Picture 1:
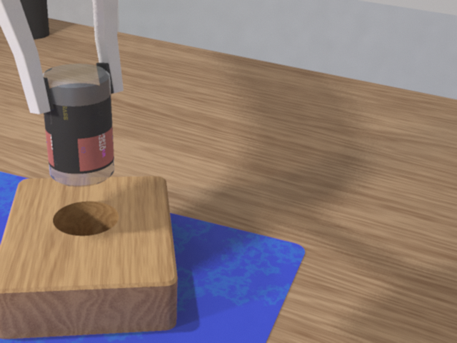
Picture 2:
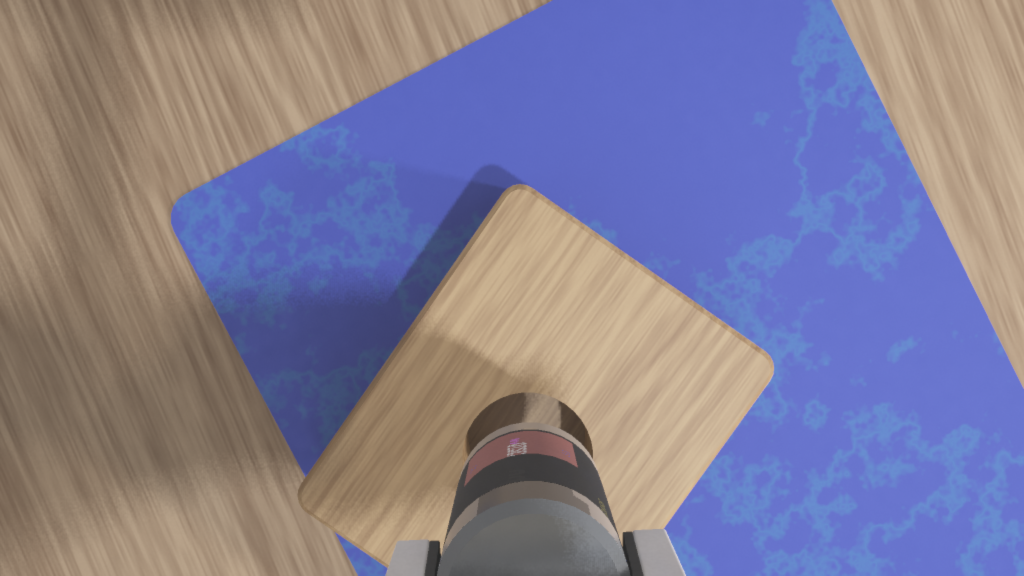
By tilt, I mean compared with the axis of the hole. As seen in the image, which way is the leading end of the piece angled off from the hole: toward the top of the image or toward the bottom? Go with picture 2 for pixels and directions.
top

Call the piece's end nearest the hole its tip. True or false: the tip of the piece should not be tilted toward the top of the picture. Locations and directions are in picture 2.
True

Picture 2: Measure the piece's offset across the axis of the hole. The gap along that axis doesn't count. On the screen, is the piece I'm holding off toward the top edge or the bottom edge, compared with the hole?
bottom

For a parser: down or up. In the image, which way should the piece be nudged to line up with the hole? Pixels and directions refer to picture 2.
up

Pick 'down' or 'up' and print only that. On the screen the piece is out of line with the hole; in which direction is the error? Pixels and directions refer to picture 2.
down
